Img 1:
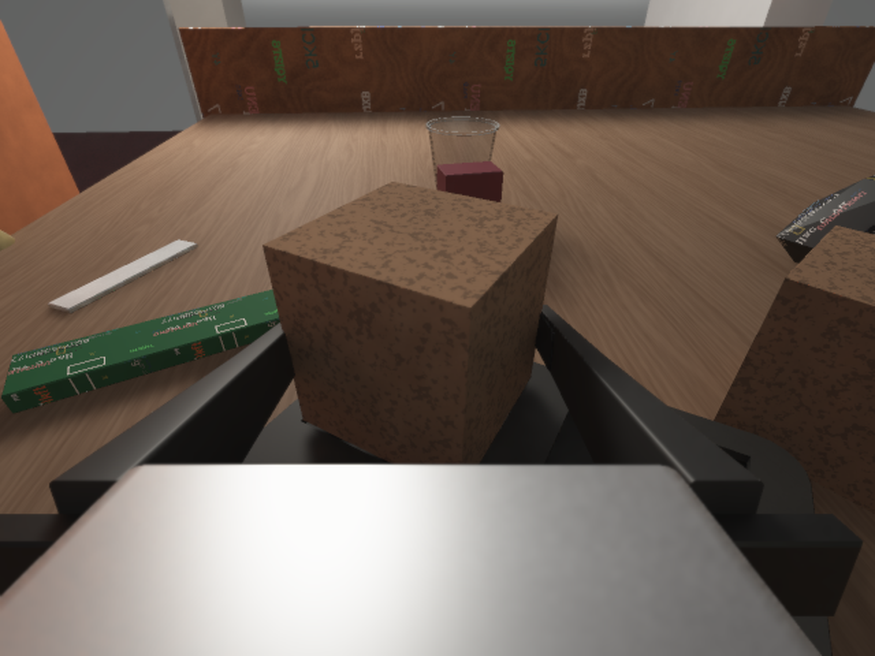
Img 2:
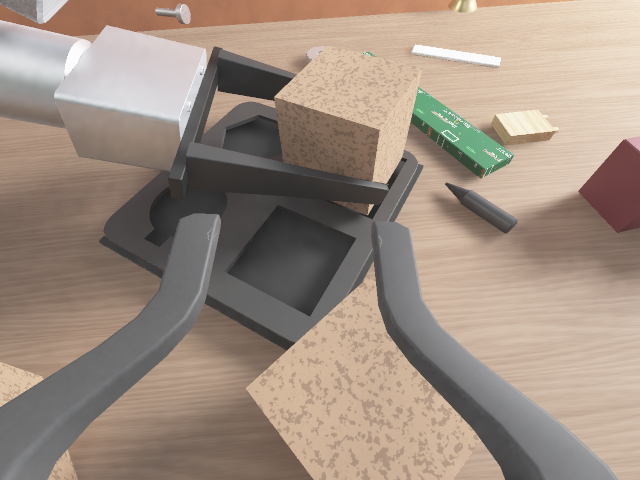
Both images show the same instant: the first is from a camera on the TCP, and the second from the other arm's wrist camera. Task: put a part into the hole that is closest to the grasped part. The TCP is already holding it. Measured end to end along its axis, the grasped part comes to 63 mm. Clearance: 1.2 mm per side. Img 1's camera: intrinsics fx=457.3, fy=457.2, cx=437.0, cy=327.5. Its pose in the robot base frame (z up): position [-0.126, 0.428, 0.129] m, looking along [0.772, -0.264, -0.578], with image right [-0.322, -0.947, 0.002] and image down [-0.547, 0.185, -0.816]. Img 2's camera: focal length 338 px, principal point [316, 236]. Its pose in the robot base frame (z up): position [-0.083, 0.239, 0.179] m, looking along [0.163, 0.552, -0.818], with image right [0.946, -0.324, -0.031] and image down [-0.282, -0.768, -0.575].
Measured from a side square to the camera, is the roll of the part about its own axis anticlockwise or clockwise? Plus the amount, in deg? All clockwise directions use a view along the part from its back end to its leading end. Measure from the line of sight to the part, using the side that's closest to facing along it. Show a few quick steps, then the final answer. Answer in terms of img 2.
Across its leading end, its midline runs from [308, 156] to [385, 184]
Square to the camera, that would run from [303, 168] to [389, 171]
So it's rolled about 24° clockwise
Final answer: 24° clockwise
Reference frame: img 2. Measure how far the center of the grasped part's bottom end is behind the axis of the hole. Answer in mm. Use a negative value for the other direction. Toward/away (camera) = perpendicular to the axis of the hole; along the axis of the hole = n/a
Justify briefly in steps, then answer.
Img 2: leading end at [345, 170], hole at [349, 172]
Img 1: leading end at [423, 397], hole at [422, 397]
Let g be the gap along the axis, d the offset away from img 2's camera, and s the offset to the right in img 2
s ≈ -2.7 mm
In img 2 it looks 1.3 mm out along the axis: 0.72 g + 0.7 d + 0.01 s = 1.3
In img 1 it looks 0.4 mm across the axis (right is positive): -0.99 d + 0.14 s = 0.4
Solving: g = 2.6 mm, d = -0.8 mm
Final answer: -0.8
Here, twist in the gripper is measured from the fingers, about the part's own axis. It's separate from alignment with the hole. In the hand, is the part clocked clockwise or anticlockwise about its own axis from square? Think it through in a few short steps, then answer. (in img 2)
Across its leading end, its midline runs from [308, 156] to [385, 184]
Square in the fingers, that would run from [303, 171] to [389, 168]
So it's rolled about 29° clockwise
Final answer: Clockwise
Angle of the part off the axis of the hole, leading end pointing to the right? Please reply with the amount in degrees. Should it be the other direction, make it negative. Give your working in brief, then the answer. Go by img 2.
Leading end at [345, 170]
50 mm back along its center line: [349, 104]
If it were straight, that would be at [349, 104]
The difference has a component of 0.3 px to the left
At about 1.79 px/mm, that's 0.3 / 1.79 = 0.2 mm
Its back end leans asin(0.2 / 50) = 0° that way
Final answer: 0
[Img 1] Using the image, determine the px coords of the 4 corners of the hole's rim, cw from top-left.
[300, 420], [398, 330], [531, 376], [459, 498]
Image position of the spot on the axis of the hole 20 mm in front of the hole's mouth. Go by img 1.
[421, 353]
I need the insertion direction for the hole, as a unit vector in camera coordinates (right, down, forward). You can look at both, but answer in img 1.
[0.00, 0.82, 0.58]
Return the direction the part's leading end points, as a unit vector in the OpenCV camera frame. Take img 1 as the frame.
[-0.01, 0.81, 0.58]
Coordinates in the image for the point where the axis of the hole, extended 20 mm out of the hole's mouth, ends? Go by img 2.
[351, 149]
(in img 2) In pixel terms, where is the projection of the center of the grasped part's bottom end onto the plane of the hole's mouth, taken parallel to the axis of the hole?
[345, 172]
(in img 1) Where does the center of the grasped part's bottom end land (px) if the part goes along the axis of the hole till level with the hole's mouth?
[423, 402]
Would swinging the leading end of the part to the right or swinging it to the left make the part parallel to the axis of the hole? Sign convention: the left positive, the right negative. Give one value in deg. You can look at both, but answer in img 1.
0
